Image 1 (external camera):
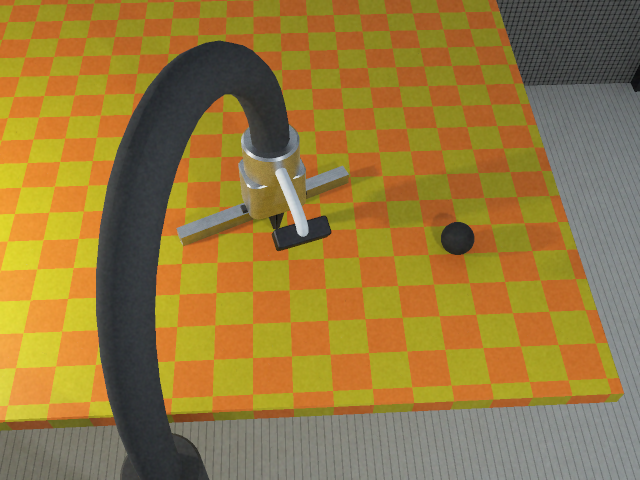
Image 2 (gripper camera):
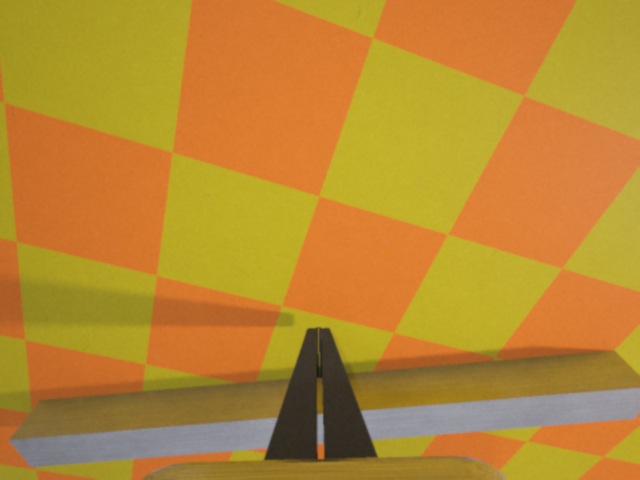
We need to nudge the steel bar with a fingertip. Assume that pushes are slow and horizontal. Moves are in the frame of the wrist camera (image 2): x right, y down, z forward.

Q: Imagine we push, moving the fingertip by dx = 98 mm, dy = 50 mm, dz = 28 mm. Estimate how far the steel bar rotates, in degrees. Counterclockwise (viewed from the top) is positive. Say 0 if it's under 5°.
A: -14

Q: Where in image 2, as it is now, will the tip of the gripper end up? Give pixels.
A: [527, 422]

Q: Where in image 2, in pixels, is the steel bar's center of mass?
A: [321, 408]

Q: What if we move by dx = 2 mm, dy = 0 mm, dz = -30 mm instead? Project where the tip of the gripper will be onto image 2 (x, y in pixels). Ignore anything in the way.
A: [323, 359]

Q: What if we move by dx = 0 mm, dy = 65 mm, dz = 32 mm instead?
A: [318, 450]
